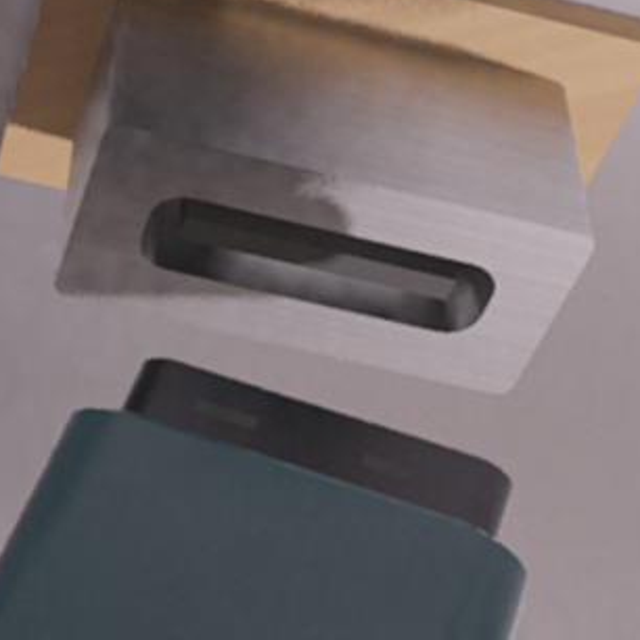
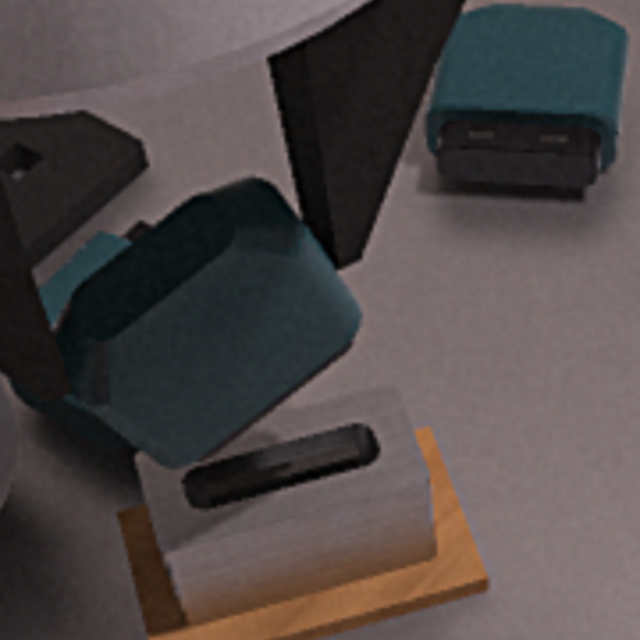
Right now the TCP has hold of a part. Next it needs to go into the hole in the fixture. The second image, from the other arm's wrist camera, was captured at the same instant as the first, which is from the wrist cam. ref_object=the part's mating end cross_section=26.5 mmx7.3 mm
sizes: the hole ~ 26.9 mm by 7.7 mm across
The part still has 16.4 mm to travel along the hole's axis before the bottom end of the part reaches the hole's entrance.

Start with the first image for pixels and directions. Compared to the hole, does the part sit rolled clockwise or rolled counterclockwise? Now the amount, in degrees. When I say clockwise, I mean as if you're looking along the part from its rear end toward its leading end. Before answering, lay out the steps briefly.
Across its leading end, its midline runs from [142, 375] to [512, 494]
Matched to the hole, that would run from [146, 350] to [500, 518]
So it's rolled about 15° counterclockwise
=> 15° counterclockwise

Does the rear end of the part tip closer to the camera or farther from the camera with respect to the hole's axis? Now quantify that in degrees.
9° farther

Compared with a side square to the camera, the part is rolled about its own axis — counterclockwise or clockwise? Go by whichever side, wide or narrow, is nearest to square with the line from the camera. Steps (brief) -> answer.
Across its leading end, its midline runs from [142, 375] to [512, 494]
Square to the camera, that would run from [143, 358] to [505, 510]
So it's rolled about 10° counterclockwise
=> counterclockwise

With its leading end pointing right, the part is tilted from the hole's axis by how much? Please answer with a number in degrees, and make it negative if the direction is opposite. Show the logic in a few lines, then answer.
Leading end at [321, 433]
10 mm back along its center line: [272, 556]
If it were straight, that would be at [324, 551]
The difference has a component of 52.4 px left
At about 15.53 px/mm, that's 52.4 / 15.53 = 3.4 mm
Its rear end leans asin(3.4 / 10) = 20° that way, so its leading end points right
=> 20
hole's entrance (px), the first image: [317, 266]
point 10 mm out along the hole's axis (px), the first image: [319, 364]
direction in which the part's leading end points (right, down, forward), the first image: [0.39, -0.71, 0.58]
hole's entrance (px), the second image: [281, 466]
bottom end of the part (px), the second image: [263, 386]
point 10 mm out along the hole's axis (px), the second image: [270, 418]
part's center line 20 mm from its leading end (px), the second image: [204, 323]
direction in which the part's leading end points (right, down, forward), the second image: [0.24, 0.20, 0.95]
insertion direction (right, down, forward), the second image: [0.06, 0.51, 0.86]
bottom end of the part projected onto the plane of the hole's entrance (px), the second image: [281, 466]
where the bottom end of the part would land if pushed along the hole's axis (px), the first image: [317, 266]
